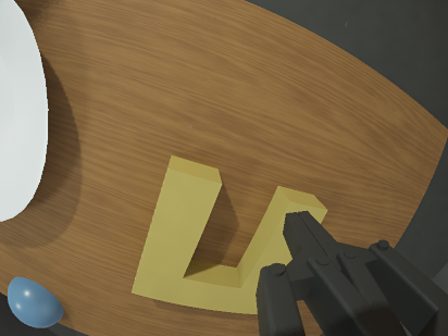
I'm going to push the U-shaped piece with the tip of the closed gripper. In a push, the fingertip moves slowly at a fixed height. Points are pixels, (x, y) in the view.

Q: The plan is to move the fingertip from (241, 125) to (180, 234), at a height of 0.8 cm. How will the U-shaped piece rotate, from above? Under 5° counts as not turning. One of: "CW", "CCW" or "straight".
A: CCW

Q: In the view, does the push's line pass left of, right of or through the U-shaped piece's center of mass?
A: Left of it

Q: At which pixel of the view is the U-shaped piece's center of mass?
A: (219, 257)

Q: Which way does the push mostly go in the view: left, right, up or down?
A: down
